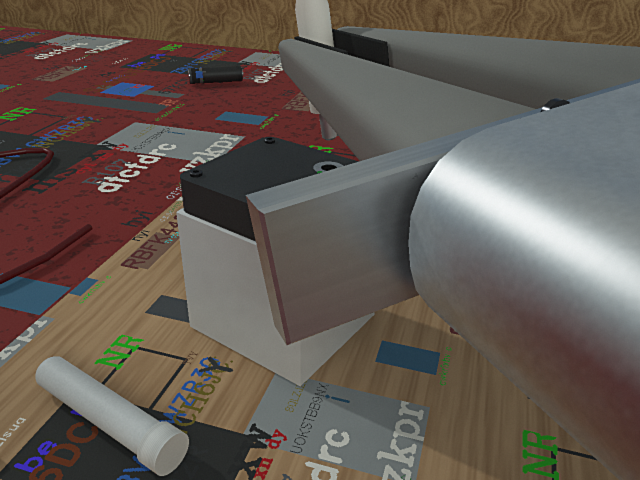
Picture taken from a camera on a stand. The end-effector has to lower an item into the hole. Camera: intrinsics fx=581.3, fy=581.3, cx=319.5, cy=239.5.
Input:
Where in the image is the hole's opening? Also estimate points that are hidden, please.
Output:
(329, 167)
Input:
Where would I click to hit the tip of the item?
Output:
(329, 138)
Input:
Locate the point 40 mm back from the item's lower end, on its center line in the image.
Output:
(314, 23)
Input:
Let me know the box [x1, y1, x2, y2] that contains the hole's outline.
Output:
[320, 164, 337, 171]
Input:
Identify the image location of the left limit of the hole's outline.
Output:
(320, 167)
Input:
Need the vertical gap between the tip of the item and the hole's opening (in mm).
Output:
11.5 mm
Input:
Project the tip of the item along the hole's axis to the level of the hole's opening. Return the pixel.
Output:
(329, 167)
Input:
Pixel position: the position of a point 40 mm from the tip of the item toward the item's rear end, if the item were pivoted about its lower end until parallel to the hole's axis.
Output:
(333, 22)
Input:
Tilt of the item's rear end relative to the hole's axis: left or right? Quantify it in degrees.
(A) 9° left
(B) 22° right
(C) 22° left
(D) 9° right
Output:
A
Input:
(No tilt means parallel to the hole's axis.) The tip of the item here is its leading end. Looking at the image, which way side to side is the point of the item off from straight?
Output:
Right
